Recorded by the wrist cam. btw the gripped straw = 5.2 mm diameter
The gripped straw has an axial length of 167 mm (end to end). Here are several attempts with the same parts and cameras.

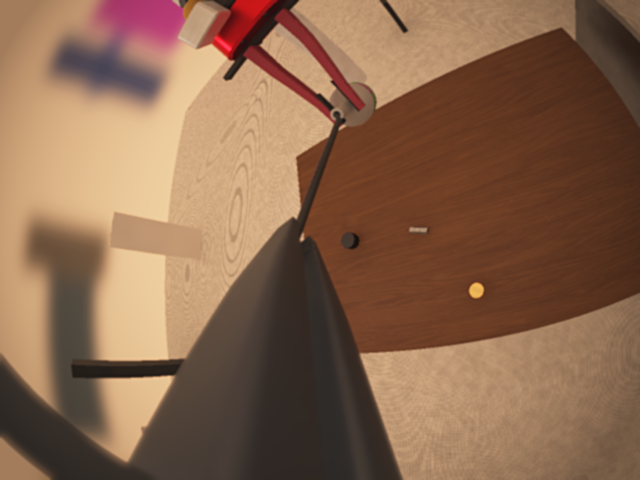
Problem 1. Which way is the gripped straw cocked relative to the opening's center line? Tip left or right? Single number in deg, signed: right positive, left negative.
-3
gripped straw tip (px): (338, 119)

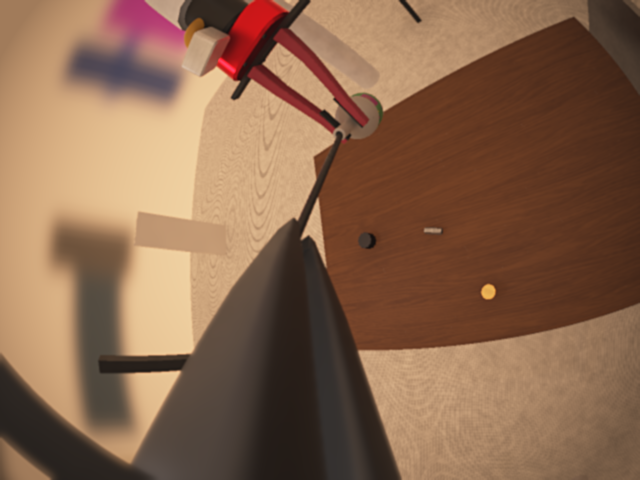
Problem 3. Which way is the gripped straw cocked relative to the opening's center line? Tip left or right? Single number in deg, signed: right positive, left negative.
-6
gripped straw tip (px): (339, 136)
